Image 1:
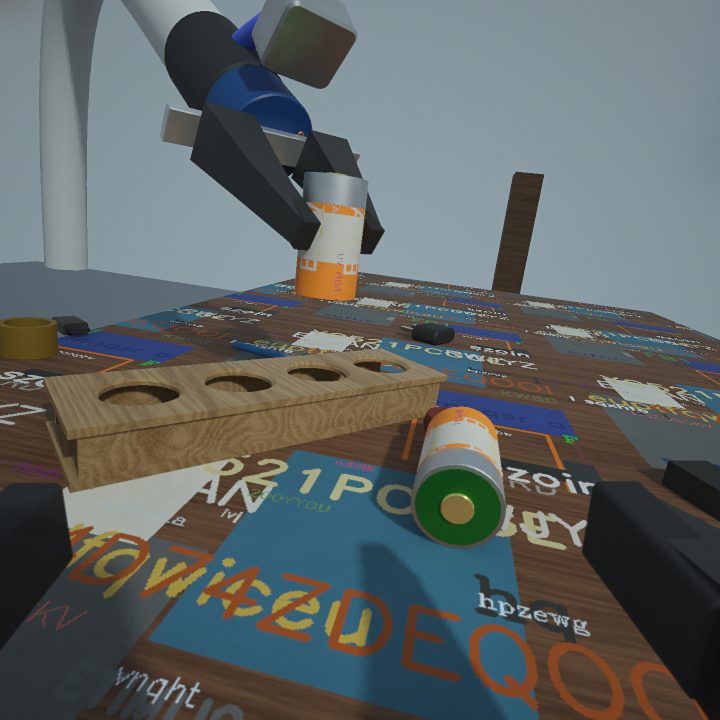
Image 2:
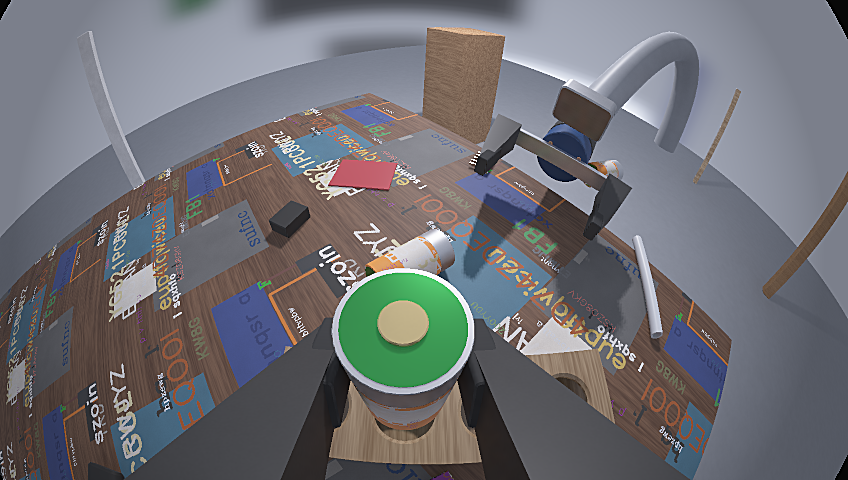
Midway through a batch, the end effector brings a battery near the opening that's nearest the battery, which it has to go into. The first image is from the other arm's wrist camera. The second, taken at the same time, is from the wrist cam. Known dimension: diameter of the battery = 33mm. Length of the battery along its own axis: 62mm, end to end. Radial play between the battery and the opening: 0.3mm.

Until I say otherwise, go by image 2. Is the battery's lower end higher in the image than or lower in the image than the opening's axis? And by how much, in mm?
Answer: 0 mm
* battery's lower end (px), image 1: (324, 295)
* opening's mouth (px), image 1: (316, 370)
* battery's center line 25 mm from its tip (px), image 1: (329, 248)
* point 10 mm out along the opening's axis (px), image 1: (318, 353)
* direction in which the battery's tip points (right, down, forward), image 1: [-0.12, 0.96, 0.26]
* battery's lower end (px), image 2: (404, 391)
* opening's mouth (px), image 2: (404, 410)
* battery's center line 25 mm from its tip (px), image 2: (404, 373)
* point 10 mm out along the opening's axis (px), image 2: (404, 407)
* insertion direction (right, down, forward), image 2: [-0.04, 0.67, 0.74]
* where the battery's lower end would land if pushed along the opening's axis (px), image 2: (404, 410)
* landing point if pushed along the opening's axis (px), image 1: (317, 370)
